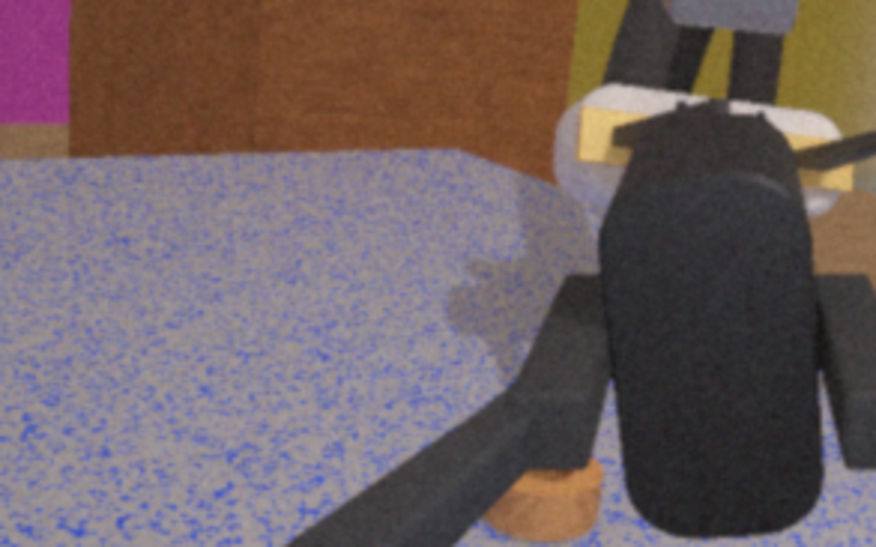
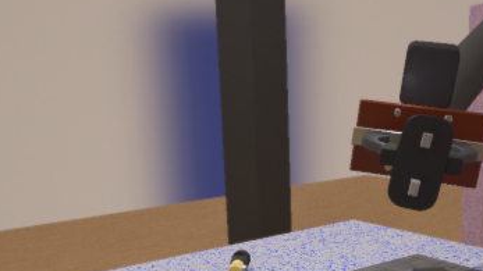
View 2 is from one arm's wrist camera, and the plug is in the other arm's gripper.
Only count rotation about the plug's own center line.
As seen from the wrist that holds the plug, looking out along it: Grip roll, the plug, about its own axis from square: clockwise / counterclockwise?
counterclockwise
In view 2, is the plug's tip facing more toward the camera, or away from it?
toward
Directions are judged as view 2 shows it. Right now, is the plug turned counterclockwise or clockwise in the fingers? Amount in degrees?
4° clockwise
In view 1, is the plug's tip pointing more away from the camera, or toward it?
away
